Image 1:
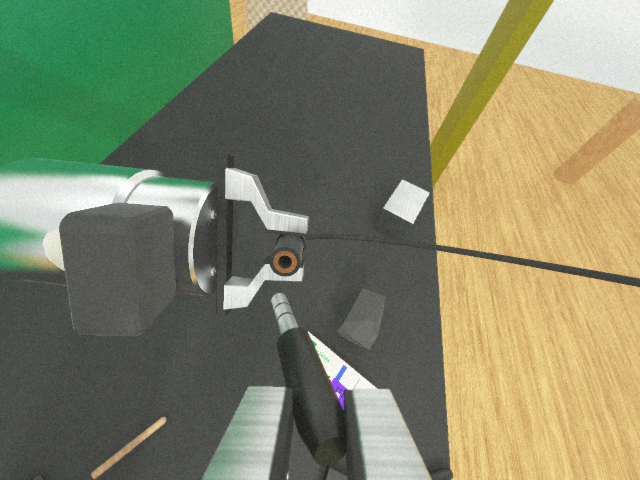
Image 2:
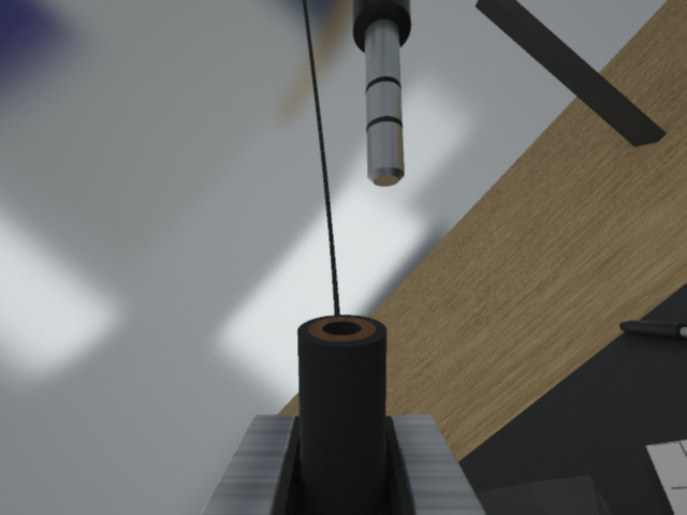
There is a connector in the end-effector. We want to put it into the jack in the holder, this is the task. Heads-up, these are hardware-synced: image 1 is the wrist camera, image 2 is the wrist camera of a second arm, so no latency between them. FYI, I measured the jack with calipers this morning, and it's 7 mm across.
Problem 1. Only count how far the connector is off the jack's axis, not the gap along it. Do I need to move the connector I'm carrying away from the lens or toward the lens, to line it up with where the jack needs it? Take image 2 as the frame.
I need to move it toward the lens.

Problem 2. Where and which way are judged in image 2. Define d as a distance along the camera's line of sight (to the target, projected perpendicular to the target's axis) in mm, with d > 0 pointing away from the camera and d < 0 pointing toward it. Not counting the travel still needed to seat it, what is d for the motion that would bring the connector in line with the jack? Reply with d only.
-1.2

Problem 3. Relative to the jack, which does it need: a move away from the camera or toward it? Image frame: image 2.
toward

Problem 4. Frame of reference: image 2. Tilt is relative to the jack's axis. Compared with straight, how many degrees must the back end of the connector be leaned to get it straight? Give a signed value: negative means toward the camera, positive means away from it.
-17°

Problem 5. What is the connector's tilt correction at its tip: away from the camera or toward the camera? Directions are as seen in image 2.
The tip needs 17° away from the camera.

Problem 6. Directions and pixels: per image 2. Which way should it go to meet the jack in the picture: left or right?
Left

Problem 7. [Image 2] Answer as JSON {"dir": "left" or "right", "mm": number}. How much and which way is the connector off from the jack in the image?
{"dir": "right", "mm": 7.6}
